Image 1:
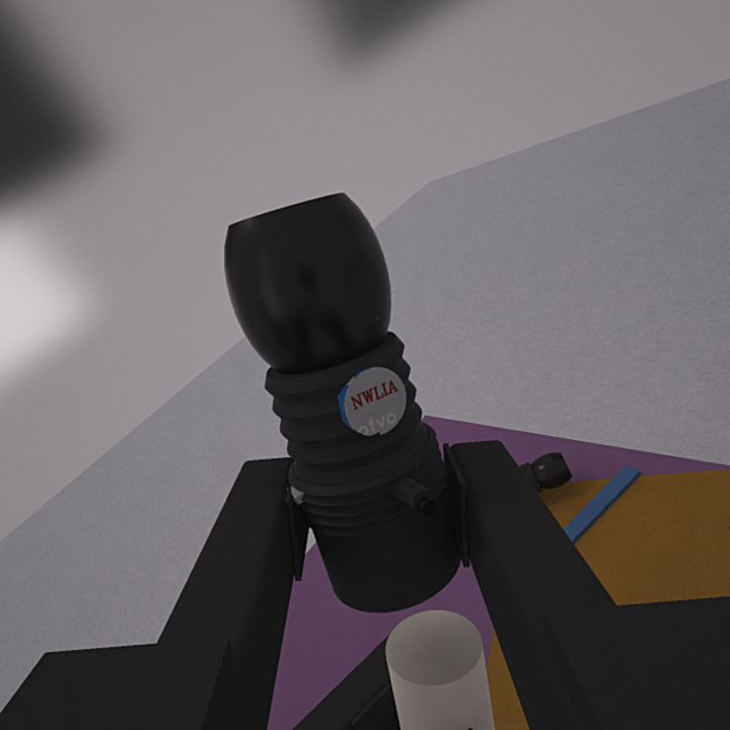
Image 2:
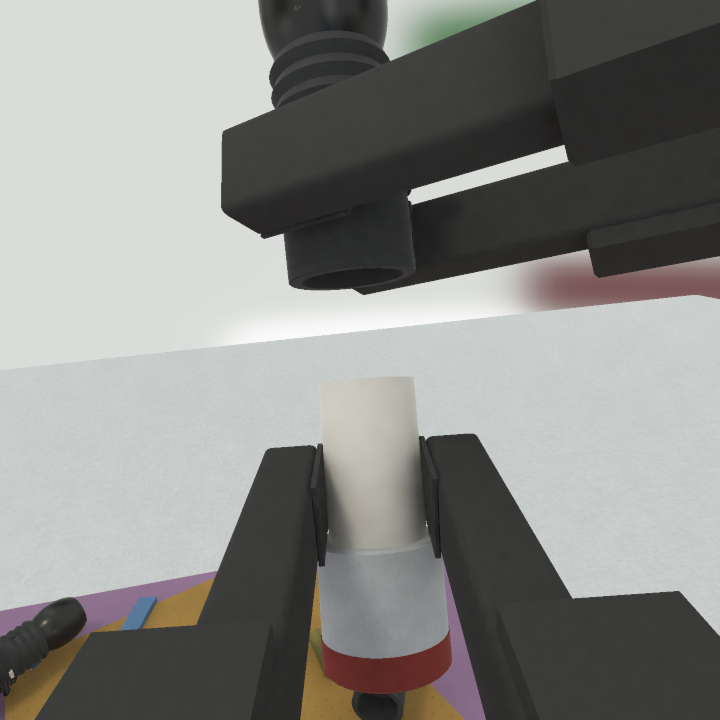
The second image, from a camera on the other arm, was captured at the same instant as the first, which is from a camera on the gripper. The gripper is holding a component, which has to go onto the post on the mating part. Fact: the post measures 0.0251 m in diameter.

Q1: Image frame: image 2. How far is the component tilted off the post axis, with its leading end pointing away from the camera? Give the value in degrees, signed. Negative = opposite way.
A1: 5
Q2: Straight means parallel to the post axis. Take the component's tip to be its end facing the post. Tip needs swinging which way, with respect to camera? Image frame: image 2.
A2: Toward the camera.
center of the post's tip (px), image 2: (366, 381)
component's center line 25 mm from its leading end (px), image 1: (368, 475)
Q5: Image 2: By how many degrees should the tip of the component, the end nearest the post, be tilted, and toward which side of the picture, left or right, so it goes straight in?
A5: 2° to the left
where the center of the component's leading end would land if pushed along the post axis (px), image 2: (359, 380)
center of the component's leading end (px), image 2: (352, 279)
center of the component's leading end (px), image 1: (395, 563)
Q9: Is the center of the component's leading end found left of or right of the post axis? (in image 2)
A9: left
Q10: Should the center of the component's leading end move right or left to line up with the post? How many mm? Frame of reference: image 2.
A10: 2 mm right
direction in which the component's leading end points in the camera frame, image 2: [0.11, 0.99, -0.01]
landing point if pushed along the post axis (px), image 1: (412, 651)
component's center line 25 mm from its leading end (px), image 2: (342, 183)
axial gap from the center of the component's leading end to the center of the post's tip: 26 mm
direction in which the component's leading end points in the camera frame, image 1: [0.27, 0.93, 0.26]
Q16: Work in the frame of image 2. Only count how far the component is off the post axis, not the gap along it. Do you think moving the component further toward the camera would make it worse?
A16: Yes
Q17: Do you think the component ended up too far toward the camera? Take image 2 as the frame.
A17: Yes
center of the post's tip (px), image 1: (433, 644)
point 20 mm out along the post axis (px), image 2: (360, 306)
